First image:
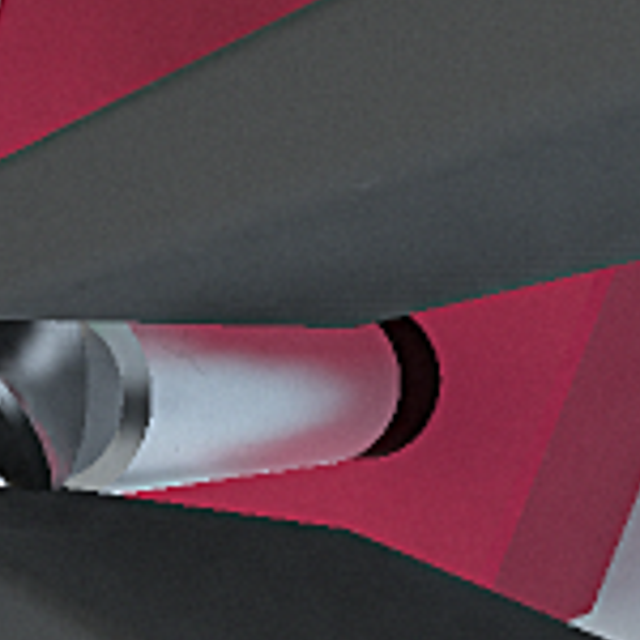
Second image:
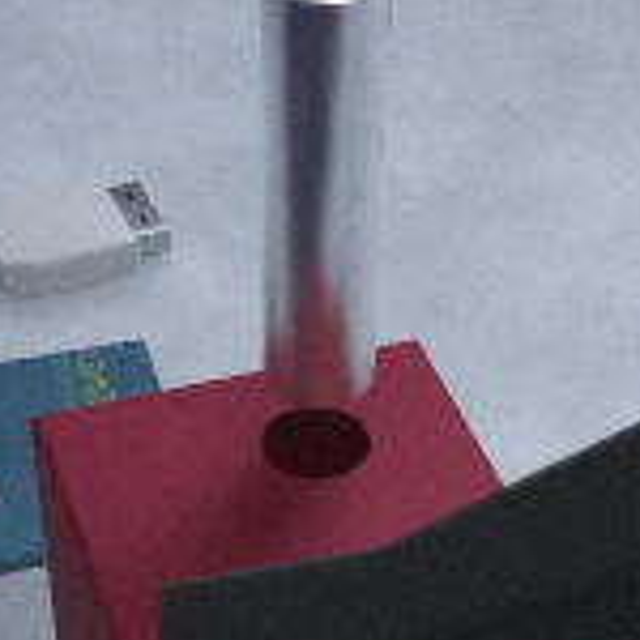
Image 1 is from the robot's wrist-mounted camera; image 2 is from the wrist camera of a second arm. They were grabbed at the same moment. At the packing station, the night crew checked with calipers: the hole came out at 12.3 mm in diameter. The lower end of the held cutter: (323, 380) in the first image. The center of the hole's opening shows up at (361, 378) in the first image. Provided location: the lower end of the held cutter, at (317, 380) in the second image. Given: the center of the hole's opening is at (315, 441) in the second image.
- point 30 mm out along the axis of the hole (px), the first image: (219, 386)
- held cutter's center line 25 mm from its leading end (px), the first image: (197, 387)
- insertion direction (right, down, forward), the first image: [0.48, 0.01, 0.88]
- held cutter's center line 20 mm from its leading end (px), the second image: (321, 224)
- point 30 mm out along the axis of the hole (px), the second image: (321, 214)
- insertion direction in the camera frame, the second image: [-0.01, 0.68, 0.74]
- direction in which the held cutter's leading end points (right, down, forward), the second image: [-0.01, 0.68, 0.74]
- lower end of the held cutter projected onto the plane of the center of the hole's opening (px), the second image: (315, 441)
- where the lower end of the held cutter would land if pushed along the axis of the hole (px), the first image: (361, 378)
